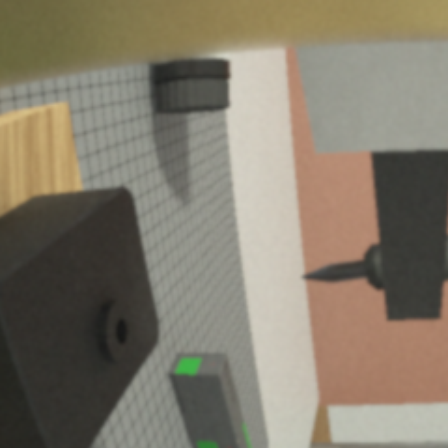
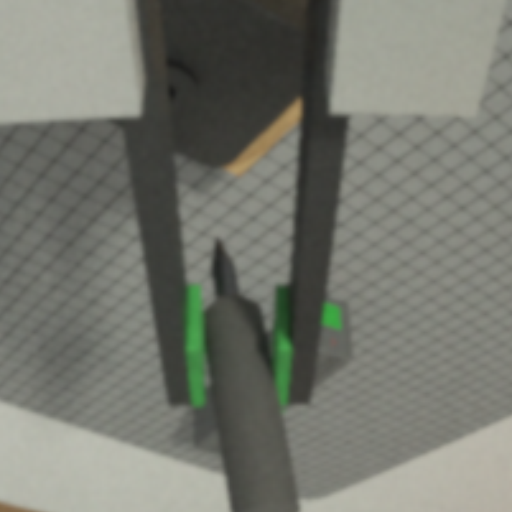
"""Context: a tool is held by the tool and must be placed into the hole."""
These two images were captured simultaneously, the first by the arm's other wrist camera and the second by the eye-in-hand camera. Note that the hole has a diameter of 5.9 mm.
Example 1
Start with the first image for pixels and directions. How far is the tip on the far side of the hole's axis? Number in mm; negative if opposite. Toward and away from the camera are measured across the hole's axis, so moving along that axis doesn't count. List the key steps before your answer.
The first image: tip at (301, 277), hole at (121, 331)
The second image: tip at (217, 238), hole at (162, 92)
Let g be the gap along the axis, d the offset away from the first image's camera, and s the offset downward in the first image
s ≈ -11.0 mm
In the first image it looks 38.4 mm out along the axis: 0.89 g + 0.46 d + 0.02 s = 38.4
In the second image it looks 11.4 mm across the axis (right is positive): 0.58 d - 0.82 s = 11.4
Solving: g = 41.3 mm, d = 4.1 mm
So: +4.1
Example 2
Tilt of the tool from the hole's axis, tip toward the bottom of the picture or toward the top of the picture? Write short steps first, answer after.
Tip at (301, 277)
10 mm back along its center line: (346, 271)
If it were straight, that would be at (347, 276)
The difference has a component of 5.0 px toward the top of the picture
At about 4.64 px/mm, that's 5.0 / 4.64 = 1.1 mm
Its tail end leans asin(1.1 / 10) = 6° that way, so its tip points toward the bottom of the picture
So: Down
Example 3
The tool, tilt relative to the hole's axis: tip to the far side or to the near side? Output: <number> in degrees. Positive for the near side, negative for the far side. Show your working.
If it were straight, the tool would be seen about 80° from end-on
It's seen about 86° from end-on
Its tail end leans 86 - 80 = 6° to the far side, so its tip points to the near side
So: +6
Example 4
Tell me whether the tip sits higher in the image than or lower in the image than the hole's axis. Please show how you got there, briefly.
Tip at (301, 277), hole at (121, 331)
Gap along the axis ≈ 41.3 mm
Pushed straight in, it lands at (128, 283)
Its miss has a component of 48.2 px toward the top of the picture
Scale that way ≈ 4.39 px/mm
Offset = 48.2 / 4.39 = 11.0 mm
So: Higher
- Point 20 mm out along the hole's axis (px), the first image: (203, 330)
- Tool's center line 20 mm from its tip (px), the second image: (234, 335)
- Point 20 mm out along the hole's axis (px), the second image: (157, 159)
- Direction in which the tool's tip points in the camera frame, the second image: [-0.14, -0.88, 0.46]
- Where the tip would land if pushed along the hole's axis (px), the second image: (218, 86)
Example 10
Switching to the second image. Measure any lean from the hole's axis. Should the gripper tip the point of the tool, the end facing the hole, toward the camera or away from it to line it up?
Away from it
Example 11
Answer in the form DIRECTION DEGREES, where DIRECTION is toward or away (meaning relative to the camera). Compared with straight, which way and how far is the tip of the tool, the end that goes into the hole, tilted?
toward 2
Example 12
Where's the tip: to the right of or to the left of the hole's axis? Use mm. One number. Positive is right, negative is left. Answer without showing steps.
+11.5
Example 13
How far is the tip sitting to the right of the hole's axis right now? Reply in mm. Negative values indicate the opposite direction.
+11.5
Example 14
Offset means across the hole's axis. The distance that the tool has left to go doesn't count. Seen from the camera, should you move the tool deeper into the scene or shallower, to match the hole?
Deeper
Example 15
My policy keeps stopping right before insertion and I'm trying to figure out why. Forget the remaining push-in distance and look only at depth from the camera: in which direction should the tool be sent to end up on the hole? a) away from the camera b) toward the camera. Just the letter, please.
a
